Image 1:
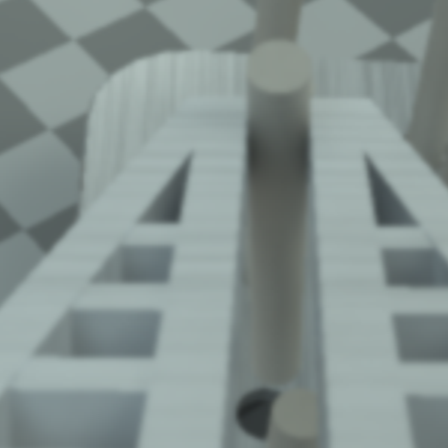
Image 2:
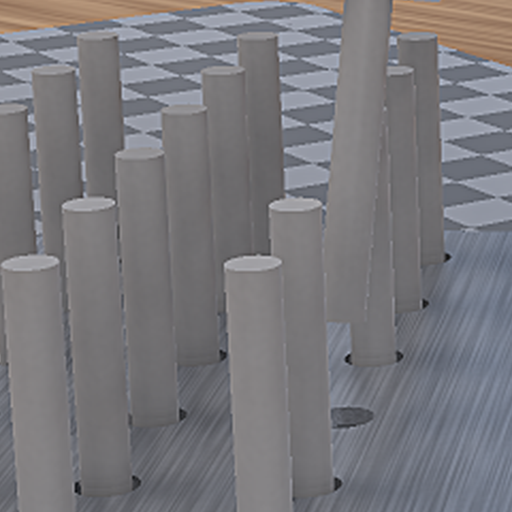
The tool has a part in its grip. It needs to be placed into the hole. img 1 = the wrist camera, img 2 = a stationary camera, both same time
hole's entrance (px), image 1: [266, 414]
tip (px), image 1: [276, 362]
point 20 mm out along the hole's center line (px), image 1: [290, 265]
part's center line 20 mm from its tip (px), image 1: [277, 238]
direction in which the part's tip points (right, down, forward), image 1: [0.03, 0.56, 0.83]
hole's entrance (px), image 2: [343, 417]
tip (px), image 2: [341, 319]
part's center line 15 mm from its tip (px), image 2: [356, 147]
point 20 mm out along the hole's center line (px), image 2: [333, 195]
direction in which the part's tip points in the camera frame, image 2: [-0.10, 0.99, 0.06]
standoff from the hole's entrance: 8.6 mm
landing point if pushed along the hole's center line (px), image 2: [345, 413]
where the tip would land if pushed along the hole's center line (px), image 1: [266, 423]
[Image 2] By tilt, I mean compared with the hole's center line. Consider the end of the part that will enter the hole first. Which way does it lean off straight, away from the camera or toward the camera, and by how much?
Toward the camera, 9°
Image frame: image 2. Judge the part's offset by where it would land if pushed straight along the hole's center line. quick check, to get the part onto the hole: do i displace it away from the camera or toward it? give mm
toward the camera, 0.9 mm
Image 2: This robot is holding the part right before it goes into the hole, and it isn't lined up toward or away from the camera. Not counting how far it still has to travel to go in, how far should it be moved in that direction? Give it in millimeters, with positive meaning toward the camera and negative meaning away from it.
+0.9 mm
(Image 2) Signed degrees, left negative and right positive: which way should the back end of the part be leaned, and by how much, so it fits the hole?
-7°
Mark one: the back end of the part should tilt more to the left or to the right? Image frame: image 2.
left
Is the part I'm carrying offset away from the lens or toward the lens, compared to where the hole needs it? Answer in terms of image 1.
It's offset toward the lens.
